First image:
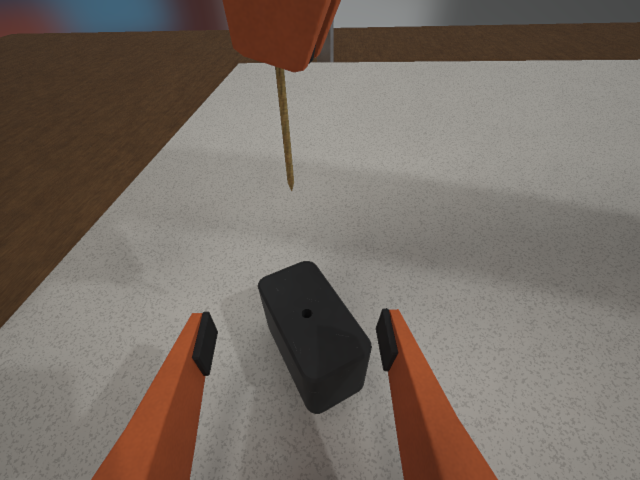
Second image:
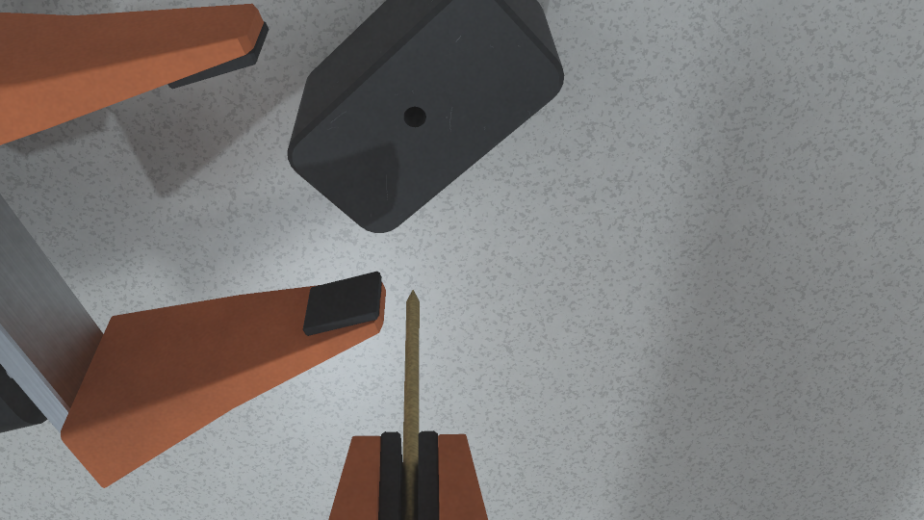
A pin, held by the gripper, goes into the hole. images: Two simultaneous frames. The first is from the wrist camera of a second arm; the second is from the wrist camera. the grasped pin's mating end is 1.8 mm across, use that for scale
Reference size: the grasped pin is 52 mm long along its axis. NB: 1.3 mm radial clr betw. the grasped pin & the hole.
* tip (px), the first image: [291, 191]
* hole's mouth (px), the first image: [306, 313]
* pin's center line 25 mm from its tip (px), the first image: [282, 94]
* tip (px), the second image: [413, 290]
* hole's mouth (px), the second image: [414, 117]
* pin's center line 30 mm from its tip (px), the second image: [410, 445]
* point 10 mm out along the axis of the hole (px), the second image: [414, 139]
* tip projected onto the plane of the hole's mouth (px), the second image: [415, 110]
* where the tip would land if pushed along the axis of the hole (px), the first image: [303, 312]
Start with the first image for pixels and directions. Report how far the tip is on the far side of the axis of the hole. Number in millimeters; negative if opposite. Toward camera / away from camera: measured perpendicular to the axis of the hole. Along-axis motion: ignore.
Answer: 0.6
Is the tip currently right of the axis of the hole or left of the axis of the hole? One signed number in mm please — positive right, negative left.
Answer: -1.2
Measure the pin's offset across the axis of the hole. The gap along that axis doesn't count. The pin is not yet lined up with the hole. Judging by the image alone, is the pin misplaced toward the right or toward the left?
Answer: Toward the left
